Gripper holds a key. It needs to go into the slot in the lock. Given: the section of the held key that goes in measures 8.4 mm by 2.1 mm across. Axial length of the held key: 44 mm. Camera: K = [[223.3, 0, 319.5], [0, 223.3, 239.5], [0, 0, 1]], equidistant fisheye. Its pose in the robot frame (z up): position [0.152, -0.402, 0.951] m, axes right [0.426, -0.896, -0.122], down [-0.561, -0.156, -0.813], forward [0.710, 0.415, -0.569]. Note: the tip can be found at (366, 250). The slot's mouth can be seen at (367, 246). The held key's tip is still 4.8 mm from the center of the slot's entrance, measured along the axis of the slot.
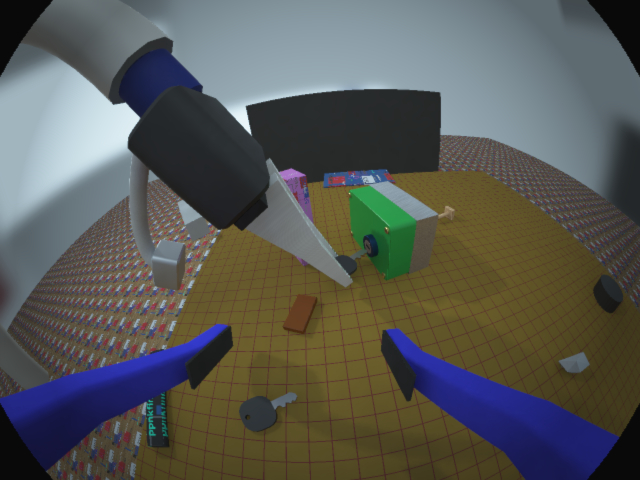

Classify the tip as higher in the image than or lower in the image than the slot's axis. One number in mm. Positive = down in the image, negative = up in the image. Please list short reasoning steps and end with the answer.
Tip at (366, 250), slot at (367, 246)
Gap along the axis ≈ 4.8 mm
Pushed straight in, it lands at (370, 249)
Its miss has a component of 3.5 px down in the image
Scale that way ≈ 1.01 px/mm
Offset = 3.5 / 1.01 = 3.5 mm
Answer: 3.5
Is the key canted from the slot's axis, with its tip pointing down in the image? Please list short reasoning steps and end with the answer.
Tip at (366, 250)
20 mm back along its center line: (351, 260)
If it were straight, that would be at (347, 256)
The difference has a component of 4.9 px down in the image
At about 1.06 px/mm, that's 4.9 / 1.06 = 4.6 mm
Its rear end leans asin(4.6 / 20) = 13° that way, so its tip points up in the image
Answer: No
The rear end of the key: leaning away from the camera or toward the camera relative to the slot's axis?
Toward
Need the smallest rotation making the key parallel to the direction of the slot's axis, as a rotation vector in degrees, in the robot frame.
[1, 1, -20]
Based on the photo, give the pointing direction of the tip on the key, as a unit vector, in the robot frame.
[0.88, -0.48, 0.02]
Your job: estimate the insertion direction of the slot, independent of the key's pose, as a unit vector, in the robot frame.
[0.66, -0.75, 0.00]
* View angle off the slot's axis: 69 degrees
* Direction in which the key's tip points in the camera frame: [0.80, -0.43, 0.41]
